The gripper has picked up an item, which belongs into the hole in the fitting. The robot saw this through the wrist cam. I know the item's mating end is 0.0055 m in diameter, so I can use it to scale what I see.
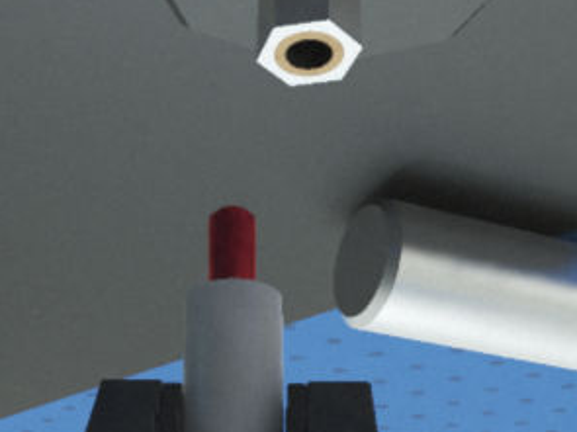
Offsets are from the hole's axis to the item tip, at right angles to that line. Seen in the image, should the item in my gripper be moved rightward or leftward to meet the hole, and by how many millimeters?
Rightward, 9.1 mm
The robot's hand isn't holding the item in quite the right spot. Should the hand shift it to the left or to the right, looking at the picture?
It should shift it to the right.
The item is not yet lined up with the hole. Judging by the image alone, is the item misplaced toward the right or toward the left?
Toward the left
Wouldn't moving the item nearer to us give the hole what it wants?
No
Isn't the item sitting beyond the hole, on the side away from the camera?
No
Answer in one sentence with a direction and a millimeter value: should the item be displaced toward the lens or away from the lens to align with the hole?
It should be displaced 1.1 mm away from the lens.
